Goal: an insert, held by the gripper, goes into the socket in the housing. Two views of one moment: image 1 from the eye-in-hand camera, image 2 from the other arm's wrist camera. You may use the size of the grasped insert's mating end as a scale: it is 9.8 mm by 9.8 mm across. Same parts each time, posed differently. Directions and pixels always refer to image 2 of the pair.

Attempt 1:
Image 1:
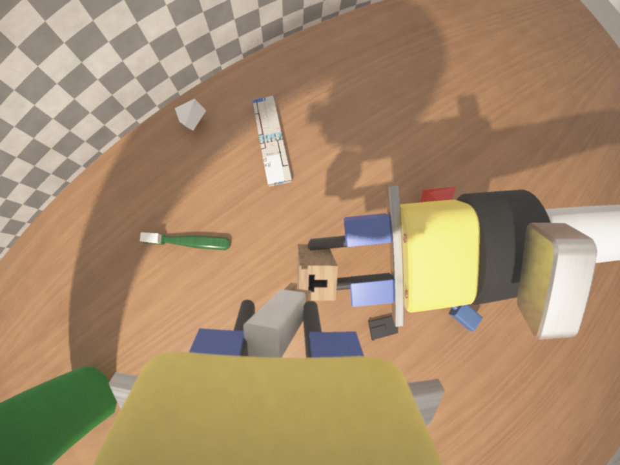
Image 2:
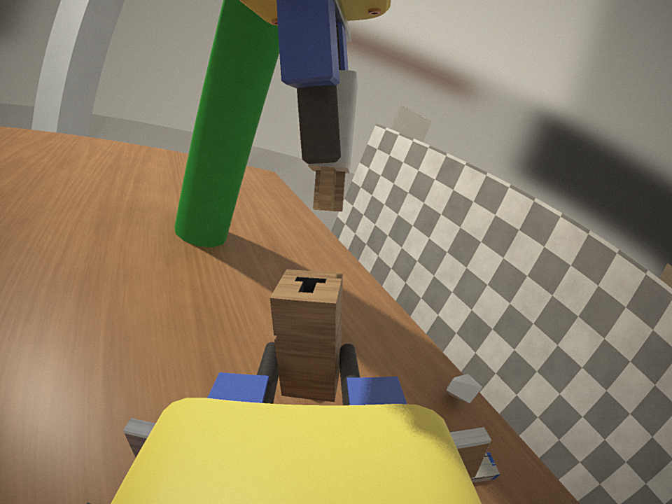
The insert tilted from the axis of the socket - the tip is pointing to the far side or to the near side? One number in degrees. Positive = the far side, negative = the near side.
-17
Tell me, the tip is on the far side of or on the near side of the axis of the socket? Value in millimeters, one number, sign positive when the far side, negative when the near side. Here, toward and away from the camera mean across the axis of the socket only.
+9.1
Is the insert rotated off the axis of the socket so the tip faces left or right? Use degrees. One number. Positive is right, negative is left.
-5
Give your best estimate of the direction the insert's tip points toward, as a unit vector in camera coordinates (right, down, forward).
[-0.08, 0.99, 0.09]

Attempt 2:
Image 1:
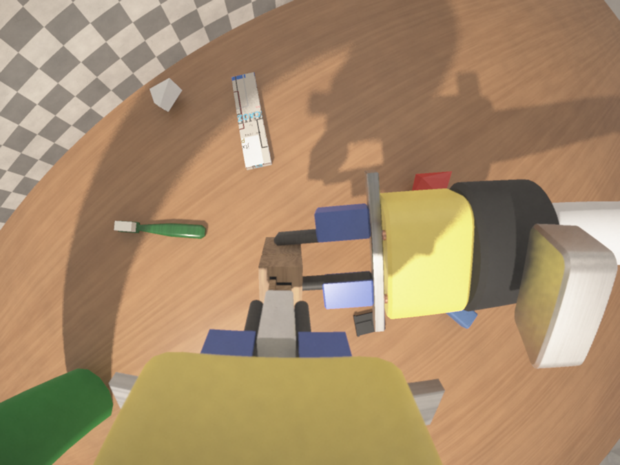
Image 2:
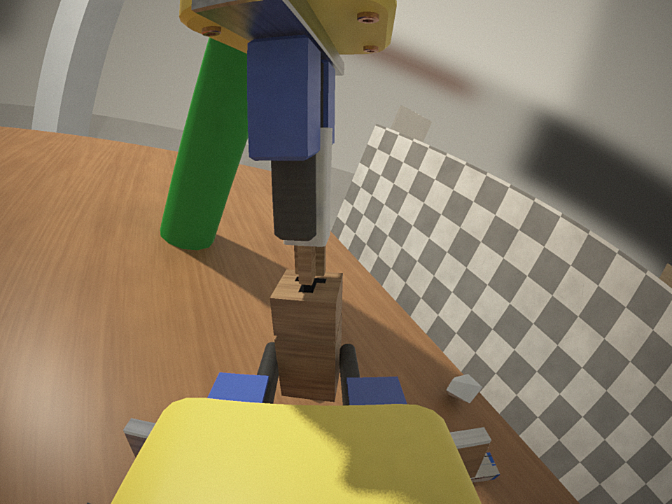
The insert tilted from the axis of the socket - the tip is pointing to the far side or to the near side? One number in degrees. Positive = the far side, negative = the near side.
0
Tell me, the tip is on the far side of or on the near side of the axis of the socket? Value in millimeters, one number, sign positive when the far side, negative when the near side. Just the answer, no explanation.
0.0
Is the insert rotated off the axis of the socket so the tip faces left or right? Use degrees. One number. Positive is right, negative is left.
0
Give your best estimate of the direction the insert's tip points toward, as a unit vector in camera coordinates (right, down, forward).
[-0.01, 0.92, 0.39]

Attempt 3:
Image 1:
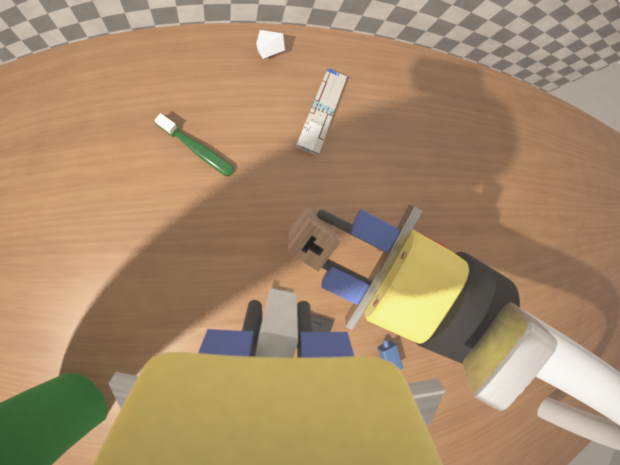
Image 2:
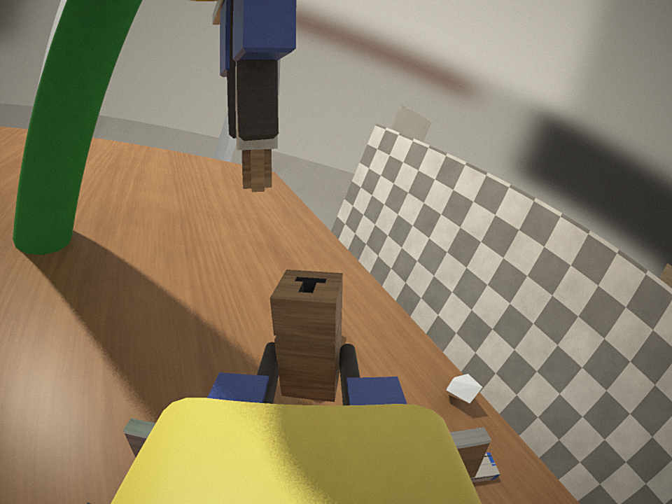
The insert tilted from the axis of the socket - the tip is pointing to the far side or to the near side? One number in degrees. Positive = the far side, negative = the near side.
-1
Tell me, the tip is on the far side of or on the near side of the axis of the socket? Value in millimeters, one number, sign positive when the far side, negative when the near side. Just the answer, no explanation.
+12.3
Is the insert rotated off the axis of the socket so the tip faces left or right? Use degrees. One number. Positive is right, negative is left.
-1
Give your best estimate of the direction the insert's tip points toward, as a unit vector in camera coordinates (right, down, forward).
[-0.03, 0.93, 0.36]
